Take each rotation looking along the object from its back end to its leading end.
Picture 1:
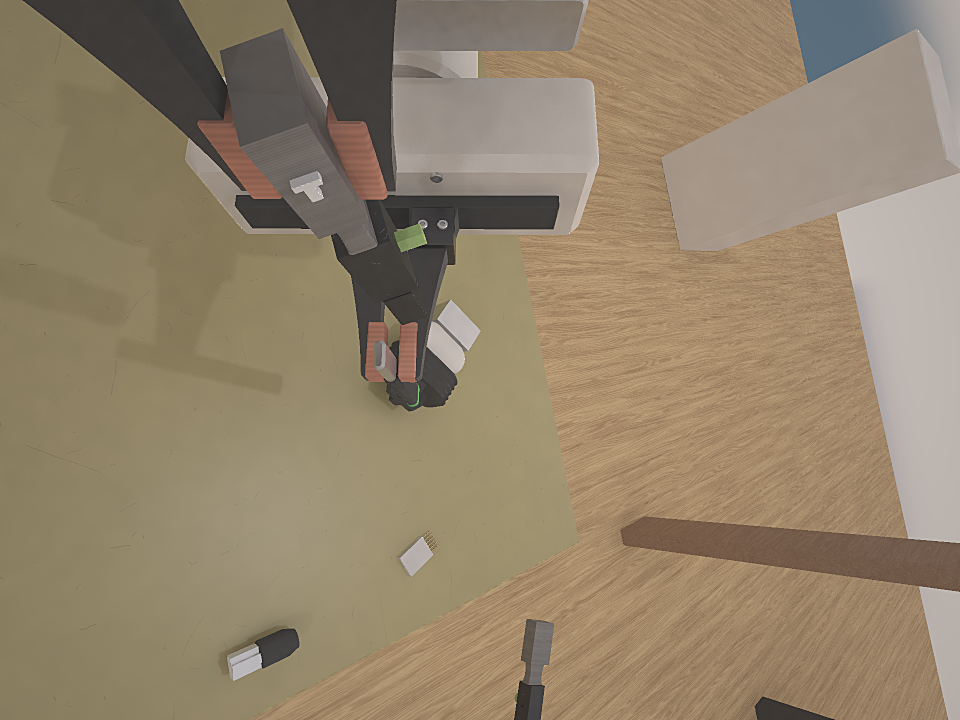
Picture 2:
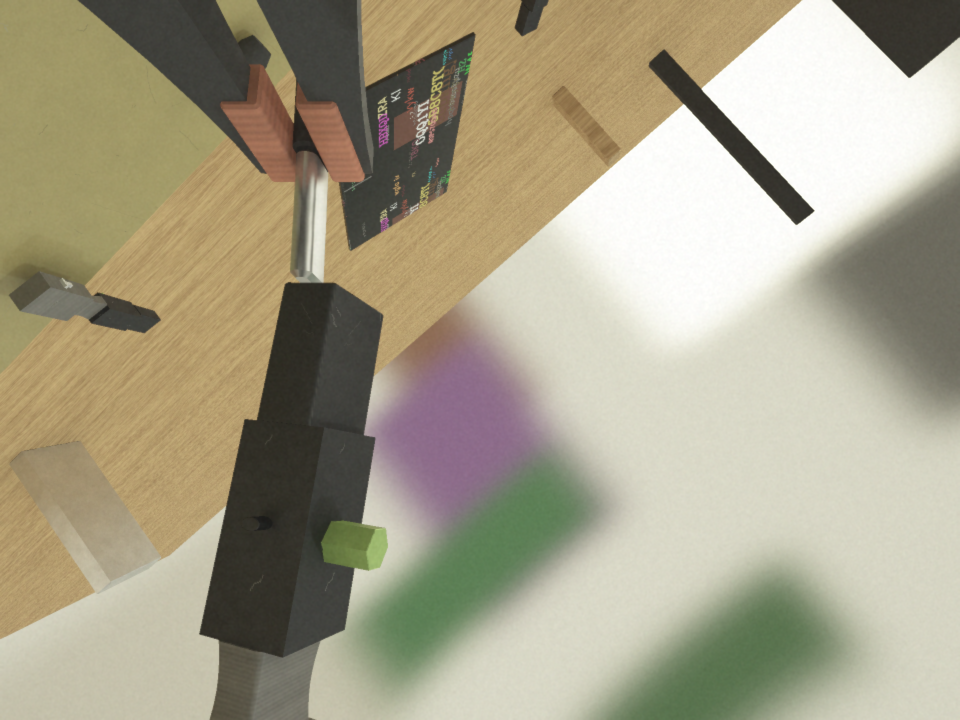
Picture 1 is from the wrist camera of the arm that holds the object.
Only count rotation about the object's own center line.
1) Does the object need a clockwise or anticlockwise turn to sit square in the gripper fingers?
Clockwise

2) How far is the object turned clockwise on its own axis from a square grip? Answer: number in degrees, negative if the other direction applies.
-18
